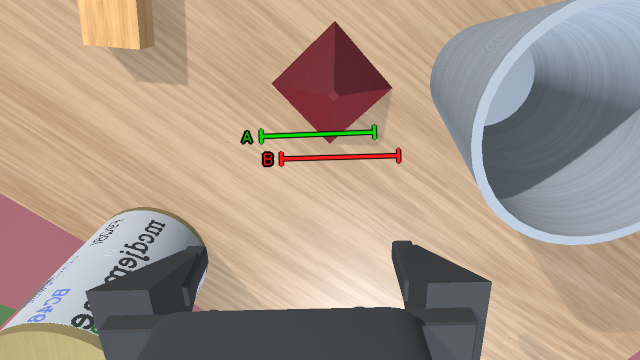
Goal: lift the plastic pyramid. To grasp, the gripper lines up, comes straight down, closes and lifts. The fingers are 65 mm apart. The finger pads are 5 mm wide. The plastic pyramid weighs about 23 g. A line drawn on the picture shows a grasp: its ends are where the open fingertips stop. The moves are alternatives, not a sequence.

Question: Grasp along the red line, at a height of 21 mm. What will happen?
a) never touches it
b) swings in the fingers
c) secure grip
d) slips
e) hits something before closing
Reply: e

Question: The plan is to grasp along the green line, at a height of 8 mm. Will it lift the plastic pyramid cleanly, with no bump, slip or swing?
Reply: No
